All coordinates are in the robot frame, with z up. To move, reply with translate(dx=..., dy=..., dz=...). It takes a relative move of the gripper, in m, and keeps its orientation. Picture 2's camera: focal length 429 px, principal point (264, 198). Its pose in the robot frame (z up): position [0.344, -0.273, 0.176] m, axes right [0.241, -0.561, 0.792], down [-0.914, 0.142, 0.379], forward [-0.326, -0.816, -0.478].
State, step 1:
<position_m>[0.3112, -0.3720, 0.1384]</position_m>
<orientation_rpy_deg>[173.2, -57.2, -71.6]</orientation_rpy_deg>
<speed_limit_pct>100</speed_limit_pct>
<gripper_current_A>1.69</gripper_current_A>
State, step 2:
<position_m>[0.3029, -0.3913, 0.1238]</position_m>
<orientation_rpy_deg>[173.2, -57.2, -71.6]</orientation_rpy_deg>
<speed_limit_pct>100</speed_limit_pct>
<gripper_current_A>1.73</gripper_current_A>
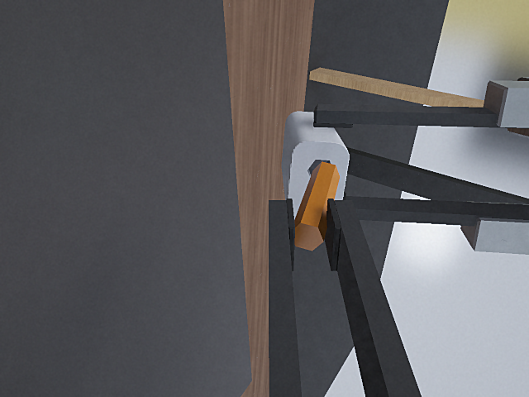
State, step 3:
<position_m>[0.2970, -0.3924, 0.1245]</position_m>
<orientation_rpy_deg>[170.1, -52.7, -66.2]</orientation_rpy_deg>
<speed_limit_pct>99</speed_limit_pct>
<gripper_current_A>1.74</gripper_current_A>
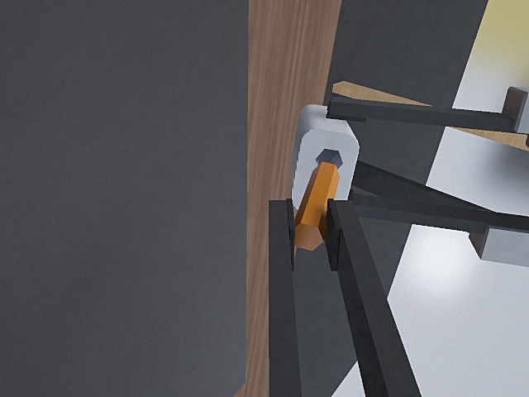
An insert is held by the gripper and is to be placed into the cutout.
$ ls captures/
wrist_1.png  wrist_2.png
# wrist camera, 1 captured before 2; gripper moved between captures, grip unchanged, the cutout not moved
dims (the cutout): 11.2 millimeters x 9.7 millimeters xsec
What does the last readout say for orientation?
[170.1, -52.7, -66.2]
